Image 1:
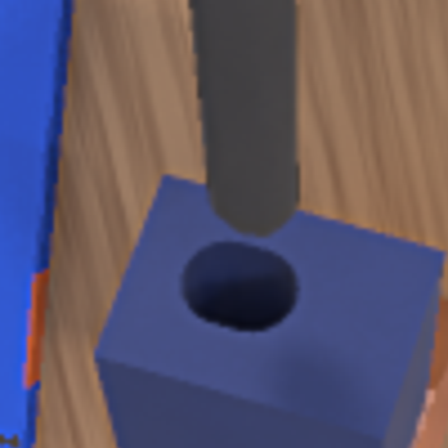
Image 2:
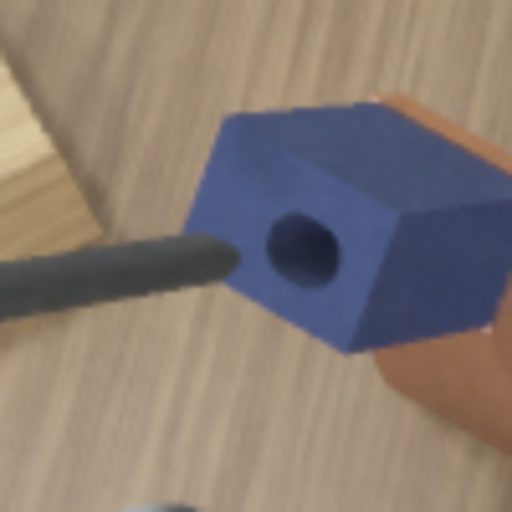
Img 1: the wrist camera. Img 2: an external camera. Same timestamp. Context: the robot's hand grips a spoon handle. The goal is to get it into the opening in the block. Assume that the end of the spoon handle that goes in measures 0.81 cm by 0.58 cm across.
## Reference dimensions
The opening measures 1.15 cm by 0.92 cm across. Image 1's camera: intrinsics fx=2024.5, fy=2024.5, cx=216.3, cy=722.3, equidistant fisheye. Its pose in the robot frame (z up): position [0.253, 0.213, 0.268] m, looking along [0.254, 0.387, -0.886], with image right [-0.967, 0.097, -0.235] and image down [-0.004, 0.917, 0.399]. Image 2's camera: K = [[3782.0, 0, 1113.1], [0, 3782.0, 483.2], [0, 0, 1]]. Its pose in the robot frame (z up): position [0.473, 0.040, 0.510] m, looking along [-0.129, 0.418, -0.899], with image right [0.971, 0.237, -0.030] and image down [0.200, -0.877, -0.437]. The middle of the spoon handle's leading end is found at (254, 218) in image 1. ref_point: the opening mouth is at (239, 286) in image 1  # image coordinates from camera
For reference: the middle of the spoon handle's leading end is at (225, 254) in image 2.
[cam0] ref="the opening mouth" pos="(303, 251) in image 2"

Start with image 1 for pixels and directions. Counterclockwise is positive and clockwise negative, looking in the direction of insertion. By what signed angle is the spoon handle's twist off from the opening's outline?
+6.2°
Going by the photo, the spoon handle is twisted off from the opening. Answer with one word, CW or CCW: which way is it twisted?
CCW
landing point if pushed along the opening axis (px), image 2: (291, 245)
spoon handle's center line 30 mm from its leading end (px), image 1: (244, 34)
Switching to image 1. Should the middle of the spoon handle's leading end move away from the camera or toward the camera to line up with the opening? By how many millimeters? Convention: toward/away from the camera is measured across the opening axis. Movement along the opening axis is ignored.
away, 0.7 mm
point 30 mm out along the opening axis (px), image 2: (168, 271)
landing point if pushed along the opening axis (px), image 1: (259, 290)
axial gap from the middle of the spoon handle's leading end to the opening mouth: 15.1 mm
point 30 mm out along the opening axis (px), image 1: (226, 131)
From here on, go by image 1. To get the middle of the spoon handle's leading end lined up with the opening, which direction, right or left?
left
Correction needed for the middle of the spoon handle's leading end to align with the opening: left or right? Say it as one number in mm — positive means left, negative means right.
1.9
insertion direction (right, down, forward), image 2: [0.36, -0.14, 0.92]
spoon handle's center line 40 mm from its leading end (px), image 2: (28, 287)
